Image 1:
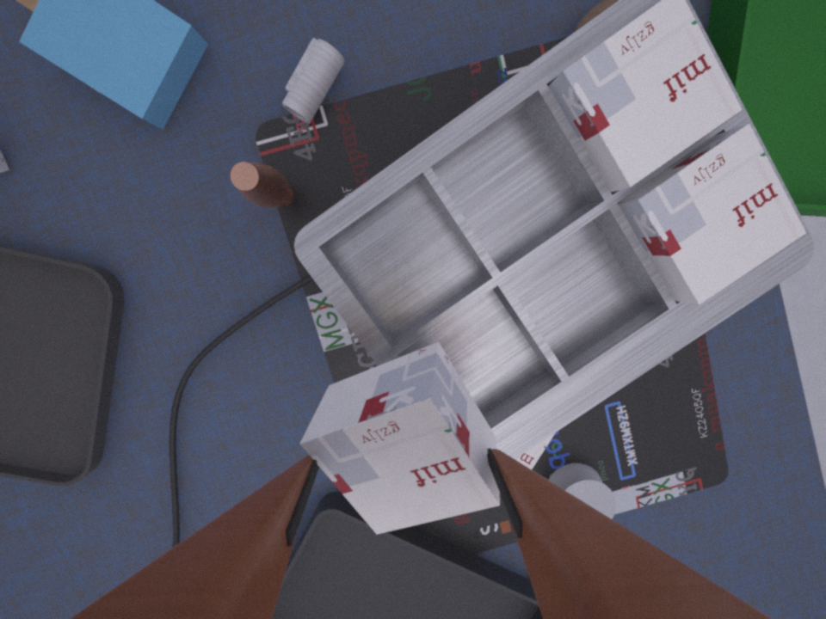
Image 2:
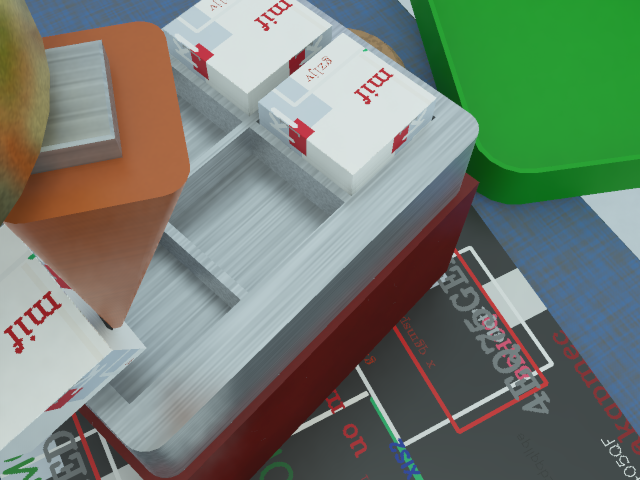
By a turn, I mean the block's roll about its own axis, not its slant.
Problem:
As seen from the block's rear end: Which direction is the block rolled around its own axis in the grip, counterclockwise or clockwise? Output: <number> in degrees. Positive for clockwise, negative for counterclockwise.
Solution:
-29

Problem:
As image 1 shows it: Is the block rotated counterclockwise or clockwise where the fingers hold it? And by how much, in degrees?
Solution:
29 degrees counterclockwise

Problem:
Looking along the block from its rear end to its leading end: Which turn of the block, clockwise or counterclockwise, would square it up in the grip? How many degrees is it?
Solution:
29 degrees clockwise
